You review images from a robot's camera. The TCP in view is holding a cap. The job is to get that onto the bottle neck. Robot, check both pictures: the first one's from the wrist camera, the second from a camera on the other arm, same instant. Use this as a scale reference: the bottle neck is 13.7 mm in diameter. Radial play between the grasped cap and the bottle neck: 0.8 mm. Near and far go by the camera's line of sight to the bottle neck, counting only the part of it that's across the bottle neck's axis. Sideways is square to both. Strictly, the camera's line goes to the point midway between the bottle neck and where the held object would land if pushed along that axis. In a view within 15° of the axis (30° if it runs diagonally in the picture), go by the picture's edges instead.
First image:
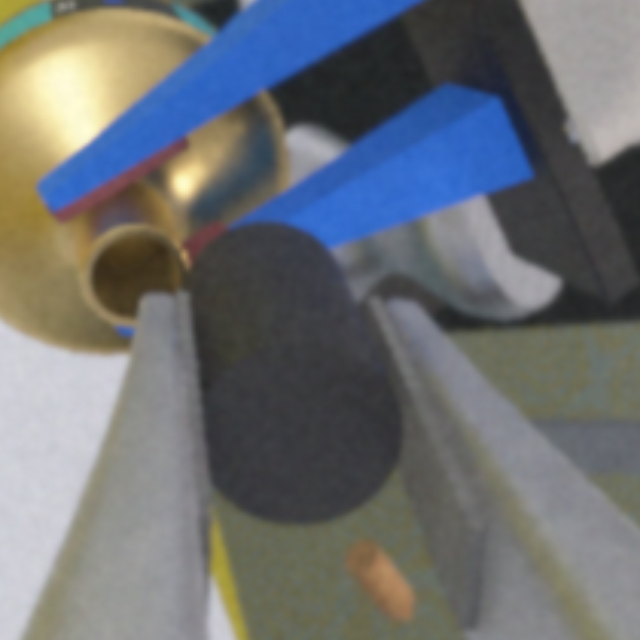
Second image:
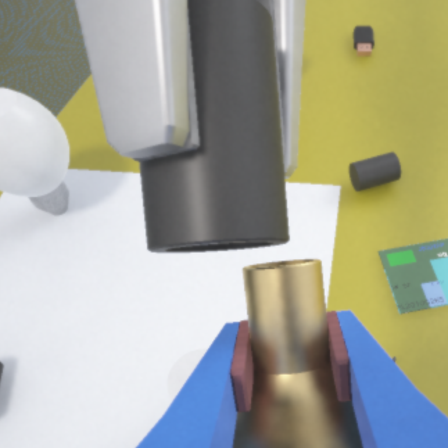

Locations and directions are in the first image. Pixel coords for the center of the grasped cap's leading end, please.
(264, 296)
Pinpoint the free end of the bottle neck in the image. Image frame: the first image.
(135, 277)
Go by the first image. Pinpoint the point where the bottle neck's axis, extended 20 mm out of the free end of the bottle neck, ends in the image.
(153, 351)
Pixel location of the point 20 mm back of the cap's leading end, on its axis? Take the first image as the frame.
(284, 379)
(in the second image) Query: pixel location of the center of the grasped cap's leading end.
(220, 247)
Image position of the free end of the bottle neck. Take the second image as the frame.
(281, 263)
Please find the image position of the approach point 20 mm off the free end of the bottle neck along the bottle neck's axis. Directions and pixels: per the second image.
(269, 142)
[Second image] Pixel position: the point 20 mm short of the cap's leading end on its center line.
(208, 105)
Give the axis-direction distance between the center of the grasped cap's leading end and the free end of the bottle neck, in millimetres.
4.0 mm
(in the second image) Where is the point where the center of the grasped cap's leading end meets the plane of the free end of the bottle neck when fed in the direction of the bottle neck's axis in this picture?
(223, 275)
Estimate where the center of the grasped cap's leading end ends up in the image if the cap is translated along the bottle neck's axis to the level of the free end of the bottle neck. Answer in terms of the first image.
(257, 283)
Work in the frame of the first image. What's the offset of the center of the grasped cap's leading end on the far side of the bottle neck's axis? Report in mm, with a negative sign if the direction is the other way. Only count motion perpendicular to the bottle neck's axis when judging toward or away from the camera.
6.3
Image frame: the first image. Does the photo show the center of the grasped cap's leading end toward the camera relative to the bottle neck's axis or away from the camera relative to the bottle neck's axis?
Away
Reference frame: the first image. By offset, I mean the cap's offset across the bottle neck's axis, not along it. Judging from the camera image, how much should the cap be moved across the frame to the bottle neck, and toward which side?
14.1 mm toward the left
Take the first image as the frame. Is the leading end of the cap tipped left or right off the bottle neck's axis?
Right
